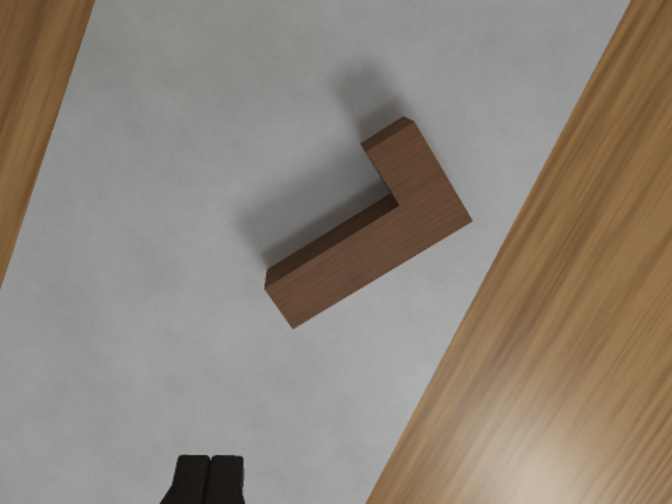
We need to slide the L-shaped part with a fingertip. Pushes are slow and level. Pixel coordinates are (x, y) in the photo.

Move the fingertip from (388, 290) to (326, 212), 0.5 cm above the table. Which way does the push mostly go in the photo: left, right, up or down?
up

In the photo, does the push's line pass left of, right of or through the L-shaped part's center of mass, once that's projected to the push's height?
Left of it

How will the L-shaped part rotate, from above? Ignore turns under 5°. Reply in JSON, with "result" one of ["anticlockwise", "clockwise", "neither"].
{"result": "clockwise"}
